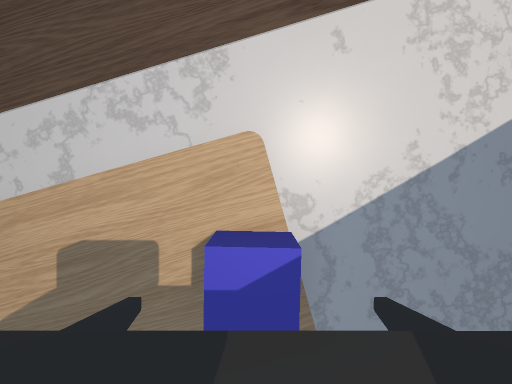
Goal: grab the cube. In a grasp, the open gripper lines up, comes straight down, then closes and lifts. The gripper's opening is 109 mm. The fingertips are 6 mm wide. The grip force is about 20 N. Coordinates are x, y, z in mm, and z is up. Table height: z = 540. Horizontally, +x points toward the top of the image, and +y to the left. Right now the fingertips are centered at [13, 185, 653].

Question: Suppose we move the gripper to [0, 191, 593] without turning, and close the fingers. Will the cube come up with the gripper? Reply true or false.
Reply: true

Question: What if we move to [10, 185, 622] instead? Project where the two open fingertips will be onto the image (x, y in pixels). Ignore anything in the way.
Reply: [160, 286] and [354, 286]

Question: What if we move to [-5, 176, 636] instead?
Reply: [169, 324] and [378, 324]

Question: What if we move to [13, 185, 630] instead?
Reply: [156, 286] and [358, 286]
